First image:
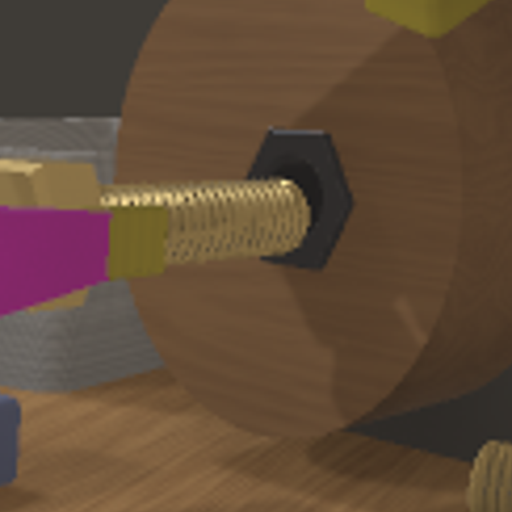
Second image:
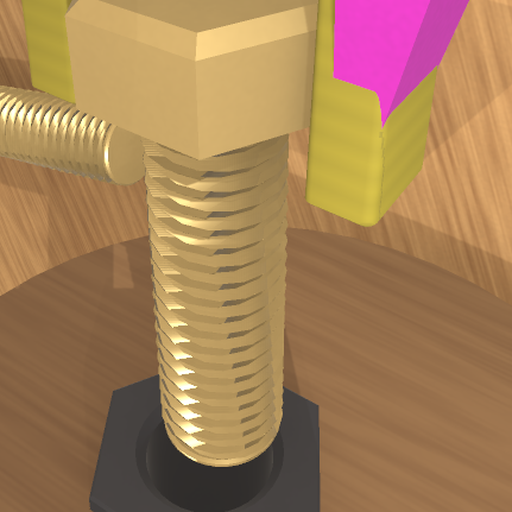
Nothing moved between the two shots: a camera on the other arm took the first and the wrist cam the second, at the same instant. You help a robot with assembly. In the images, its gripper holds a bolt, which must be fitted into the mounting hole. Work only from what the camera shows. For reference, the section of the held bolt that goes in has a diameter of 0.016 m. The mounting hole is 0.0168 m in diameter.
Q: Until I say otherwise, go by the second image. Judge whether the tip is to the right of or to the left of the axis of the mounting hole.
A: Right
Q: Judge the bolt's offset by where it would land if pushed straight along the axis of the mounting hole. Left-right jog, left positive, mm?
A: 1.6 mm
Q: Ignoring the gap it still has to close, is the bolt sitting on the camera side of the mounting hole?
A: No
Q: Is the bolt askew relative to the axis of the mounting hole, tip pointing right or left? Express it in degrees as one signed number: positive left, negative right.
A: -1
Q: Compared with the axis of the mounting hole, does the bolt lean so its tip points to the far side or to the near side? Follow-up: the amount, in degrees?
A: Far side, 1°
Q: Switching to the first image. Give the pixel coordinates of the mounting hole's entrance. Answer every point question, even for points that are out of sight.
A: (290, 198)
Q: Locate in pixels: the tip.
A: (283, 216)
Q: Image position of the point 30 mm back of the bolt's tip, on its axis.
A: (169, 223)
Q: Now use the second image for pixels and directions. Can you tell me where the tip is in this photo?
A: (222, 417)
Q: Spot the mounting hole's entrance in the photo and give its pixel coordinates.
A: (209, 447)
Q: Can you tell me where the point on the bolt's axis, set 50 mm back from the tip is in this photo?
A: (214, 105)
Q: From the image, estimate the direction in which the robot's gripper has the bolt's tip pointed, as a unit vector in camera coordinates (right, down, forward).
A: [0.02, 0.84, 0.54]
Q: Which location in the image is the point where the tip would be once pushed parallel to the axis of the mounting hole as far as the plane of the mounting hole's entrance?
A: (222, 427)
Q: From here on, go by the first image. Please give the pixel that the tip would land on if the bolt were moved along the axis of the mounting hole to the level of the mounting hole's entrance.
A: (291, 215)
